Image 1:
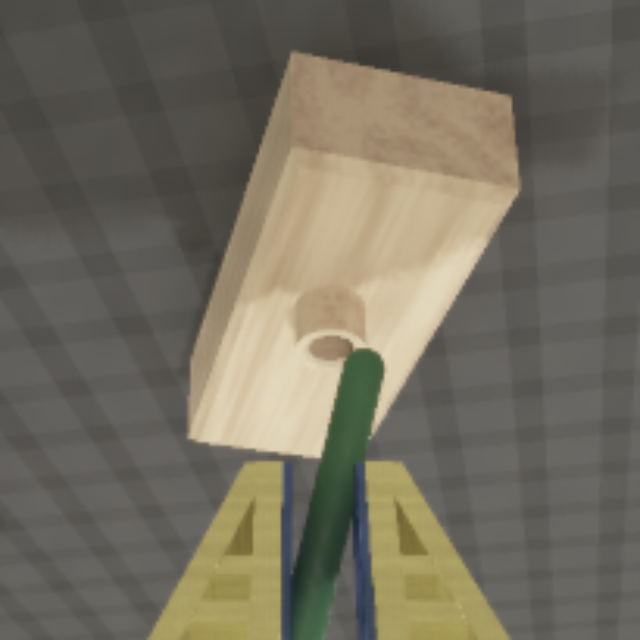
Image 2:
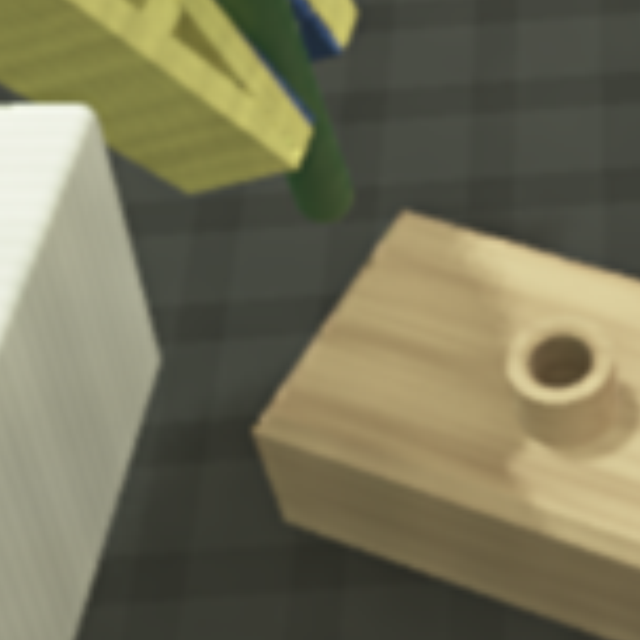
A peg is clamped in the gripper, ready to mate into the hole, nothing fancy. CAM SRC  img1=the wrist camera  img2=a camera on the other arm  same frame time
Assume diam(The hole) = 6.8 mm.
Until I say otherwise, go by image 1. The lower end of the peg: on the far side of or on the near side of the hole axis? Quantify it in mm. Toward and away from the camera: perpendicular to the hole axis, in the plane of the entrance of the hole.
near side, 22.2 mm
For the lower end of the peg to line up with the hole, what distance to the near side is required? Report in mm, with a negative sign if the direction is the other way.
-22.2
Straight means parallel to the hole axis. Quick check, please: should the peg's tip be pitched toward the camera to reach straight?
No
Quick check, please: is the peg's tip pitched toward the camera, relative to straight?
Yes
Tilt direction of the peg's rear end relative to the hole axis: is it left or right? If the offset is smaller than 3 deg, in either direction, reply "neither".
left
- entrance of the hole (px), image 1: (330, 351)
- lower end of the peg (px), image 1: (367, 351)
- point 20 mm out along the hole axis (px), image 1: (332, 466)
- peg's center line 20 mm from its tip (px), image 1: (336, 487)
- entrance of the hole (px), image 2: (560, 357)
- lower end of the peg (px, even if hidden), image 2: (329, 208)
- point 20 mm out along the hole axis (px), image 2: (538, 229)
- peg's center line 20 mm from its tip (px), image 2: (290, 103)
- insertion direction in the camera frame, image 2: [0.05, 0.70, 0.71]
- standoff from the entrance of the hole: 15.6 mm
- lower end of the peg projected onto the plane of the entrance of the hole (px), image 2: (356, 306)
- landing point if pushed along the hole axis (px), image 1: (365, 255)
